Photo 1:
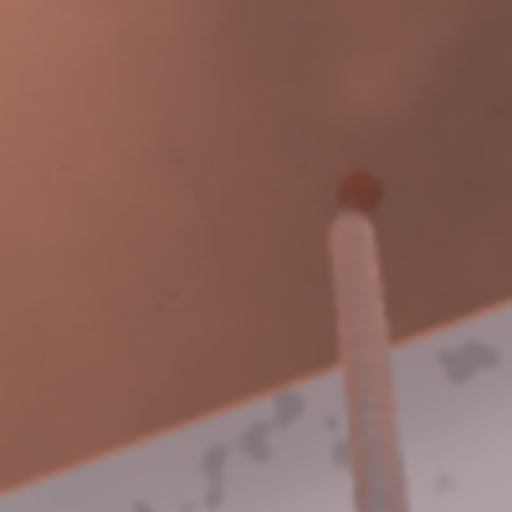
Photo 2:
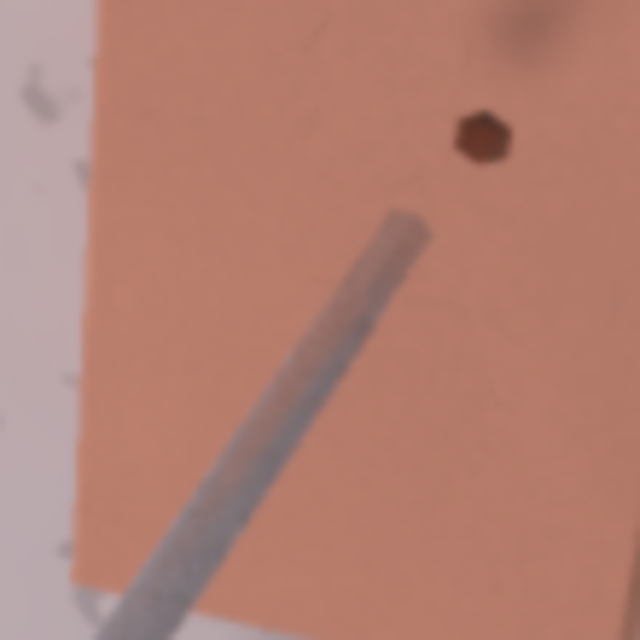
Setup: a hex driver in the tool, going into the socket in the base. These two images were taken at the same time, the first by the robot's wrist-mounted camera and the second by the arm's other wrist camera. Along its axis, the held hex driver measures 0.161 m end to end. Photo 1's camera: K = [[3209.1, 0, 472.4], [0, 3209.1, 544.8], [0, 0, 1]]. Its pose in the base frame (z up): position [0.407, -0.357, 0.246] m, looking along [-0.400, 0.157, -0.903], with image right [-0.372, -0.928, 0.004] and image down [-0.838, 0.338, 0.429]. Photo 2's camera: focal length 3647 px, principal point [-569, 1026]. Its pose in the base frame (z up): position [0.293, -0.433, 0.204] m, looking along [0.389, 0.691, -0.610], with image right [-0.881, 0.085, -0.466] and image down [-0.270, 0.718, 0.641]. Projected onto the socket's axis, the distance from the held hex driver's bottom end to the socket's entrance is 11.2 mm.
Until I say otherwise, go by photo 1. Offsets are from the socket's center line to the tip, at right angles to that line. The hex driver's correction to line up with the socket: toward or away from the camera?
Away

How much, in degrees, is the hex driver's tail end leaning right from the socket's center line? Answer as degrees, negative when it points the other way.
+4

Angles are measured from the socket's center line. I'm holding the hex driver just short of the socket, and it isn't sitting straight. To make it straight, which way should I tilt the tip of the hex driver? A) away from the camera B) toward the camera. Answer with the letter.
B

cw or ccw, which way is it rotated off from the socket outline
cw

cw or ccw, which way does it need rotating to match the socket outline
ccw
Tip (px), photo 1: [351, 229]
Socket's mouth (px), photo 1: [359, 192]
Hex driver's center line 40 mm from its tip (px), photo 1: [374, 434]
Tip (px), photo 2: [405, 232]
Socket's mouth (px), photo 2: [482, 138]
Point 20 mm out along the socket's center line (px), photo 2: [375, 321]
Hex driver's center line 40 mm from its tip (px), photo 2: [158, 600]
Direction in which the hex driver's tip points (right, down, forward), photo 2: [0.47, -0.59, 0.66]
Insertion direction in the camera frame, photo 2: [0.47, -0.64, 0.61]
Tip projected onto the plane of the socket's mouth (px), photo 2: [465, 133]
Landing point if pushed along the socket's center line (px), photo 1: [355, 179]
